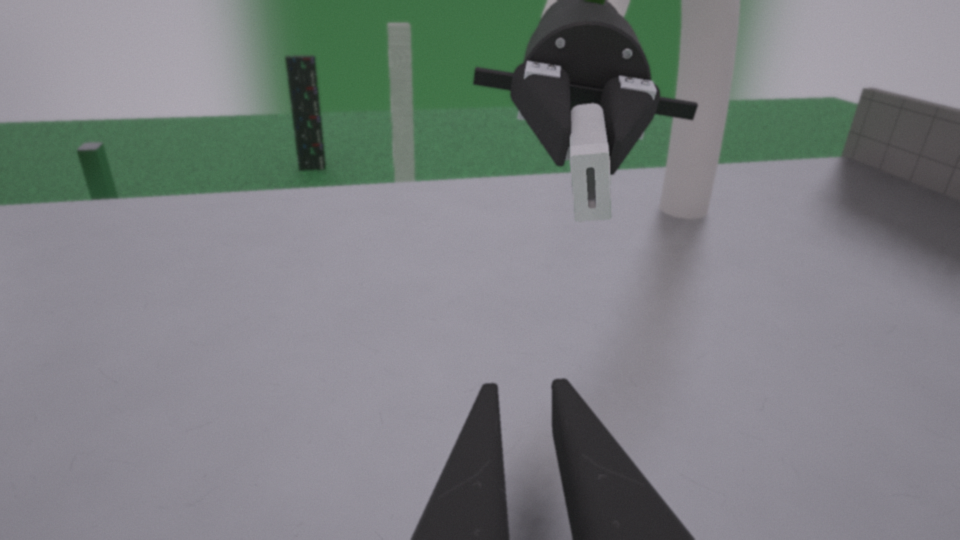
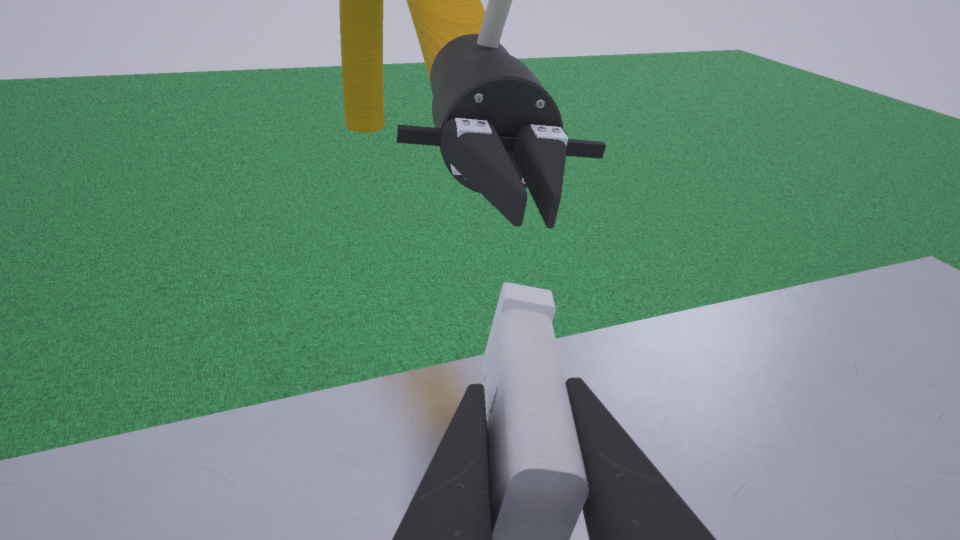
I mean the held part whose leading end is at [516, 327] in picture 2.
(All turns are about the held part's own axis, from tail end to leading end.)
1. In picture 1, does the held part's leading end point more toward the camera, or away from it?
toward
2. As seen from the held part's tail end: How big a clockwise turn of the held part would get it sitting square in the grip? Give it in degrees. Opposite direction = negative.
-16
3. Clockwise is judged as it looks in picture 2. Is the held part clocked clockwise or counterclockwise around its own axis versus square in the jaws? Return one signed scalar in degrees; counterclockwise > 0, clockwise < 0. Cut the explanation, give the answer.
-16
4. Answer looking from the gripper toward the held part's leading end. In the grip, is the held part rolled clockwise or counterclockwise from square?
clockwise
